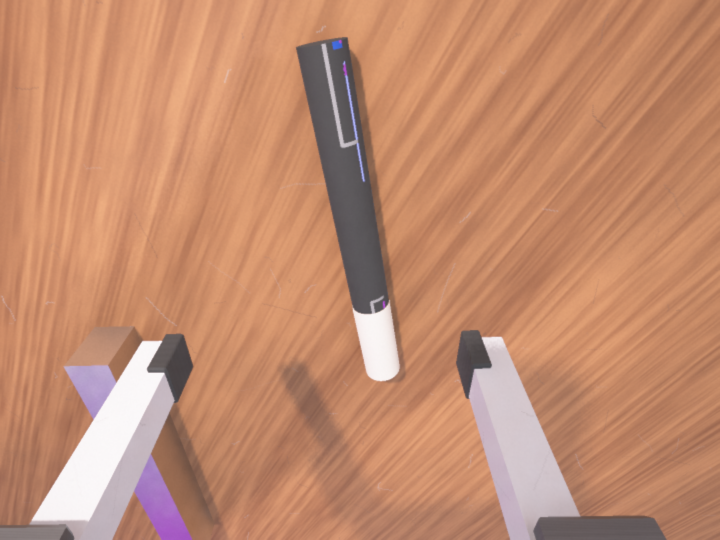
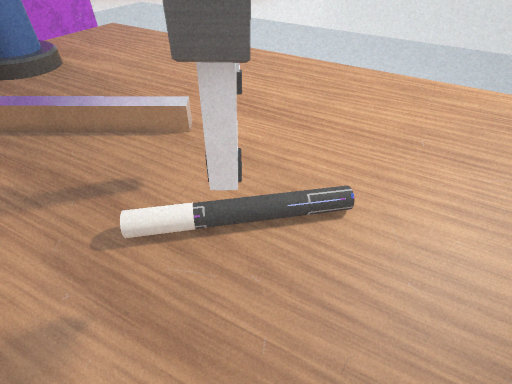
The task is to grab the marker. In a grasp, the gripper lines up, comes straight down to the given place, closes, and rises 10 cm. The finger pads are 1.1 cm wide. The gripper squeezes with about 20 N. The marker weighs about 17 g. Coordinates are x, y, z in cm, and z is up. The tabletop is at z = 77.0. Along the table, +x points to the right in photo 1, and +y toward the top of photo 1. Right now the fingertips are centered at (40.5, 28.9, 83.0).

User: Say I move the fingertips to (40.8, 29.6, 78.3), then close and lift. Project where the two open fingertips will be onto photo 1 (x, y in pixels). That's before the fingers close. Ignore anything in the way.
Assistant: (232, 250) and (442, 248)

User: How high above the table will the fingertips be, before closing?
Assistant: 1.3 cm

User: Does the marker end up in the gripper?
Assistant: No
